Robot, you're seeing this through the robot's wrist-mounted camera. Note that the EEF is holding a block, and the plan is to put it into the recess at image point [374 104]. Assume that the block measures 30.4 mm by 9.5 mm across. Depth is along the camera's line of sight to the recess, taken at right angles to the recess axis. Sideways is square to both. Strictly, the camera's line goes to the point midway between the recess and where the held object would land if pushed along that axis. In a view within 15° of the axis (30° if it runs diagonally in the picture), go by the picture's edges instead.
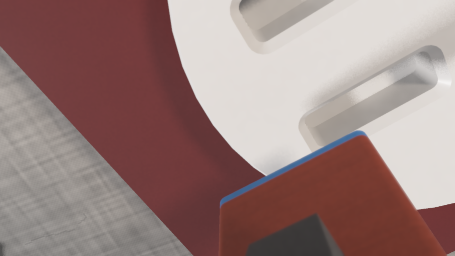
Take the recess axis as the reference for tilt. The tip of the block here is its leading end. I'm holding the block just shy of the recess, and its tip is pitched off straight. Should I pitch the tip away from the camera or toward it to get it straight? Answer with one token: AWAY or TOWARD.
TOWARD
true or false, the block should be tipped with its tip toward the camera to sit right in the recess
true
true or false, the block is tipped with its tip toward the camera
false
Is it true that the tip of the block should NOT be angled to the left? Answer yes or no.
no
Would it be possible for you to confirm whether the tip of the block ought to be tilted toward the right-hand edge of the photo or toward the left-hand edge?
It ought to be tilted toward the left-hand edge.
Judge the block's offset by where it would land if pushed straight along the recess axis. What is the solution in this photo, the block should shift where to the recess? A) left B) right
B
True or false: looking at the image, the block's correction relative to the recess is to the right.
True
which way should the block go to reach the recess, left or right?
right
